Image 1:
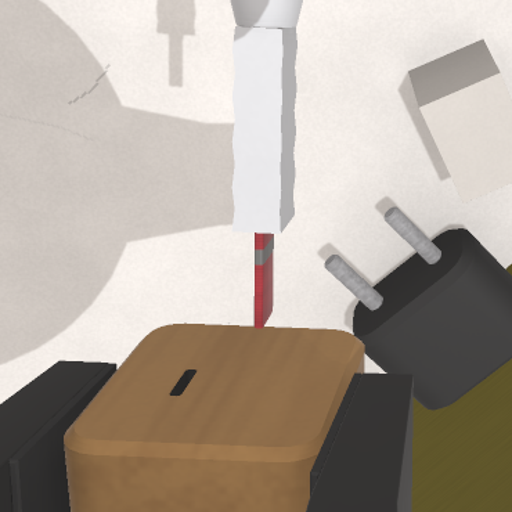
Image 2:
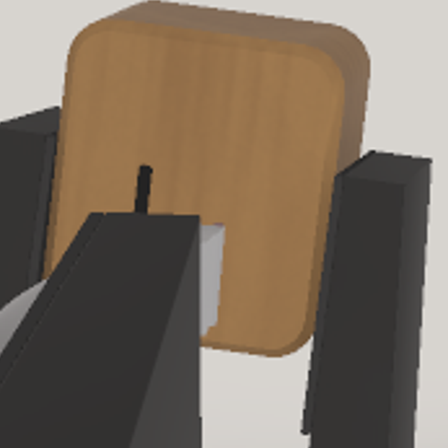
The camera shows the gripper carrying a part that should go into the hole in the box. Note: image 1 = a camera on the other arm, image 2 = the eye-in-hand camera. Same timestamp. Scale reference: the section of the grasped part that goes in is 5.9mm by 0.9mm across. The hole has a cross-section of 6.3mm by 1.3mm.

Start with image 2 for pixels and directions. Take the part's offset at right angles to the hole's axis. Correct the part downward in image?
No

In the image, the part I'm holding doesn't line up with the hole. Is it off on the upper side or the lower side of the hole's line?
lower

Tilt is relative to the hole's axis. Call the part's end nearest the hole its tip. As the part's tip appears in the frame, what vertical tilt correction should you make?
Tip tilted up

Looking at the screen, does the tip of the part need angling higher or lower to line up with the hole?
Higher

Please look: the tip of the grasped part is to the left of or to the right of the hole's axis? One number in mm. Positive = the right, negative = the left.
+9.3
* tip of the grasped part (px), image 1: (263, 319)
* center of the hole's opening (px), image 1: (183, 382)
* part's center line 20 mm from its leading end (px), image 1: (265, 131)
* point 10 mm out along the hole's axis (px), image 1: (178, 297)
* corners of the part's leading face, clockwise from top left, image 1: (264, 310), (273, 310), (262, 329), (253, 328)
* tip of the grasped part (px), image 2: (217, 254)
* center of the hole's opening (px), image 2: (142, 197)
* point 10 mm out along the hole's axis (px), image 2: (112, 221)
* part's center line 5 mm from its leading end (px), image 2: (206, 263)
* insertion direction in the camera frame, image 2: [0.07, -0.06, 1.00]
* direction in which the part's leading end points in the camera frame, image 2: [0.04, 0.02, 1.00]
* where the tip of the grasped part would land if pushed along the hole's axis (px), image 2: (239, 232)
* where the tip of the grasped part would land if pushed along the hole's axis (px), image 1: (266, 394)
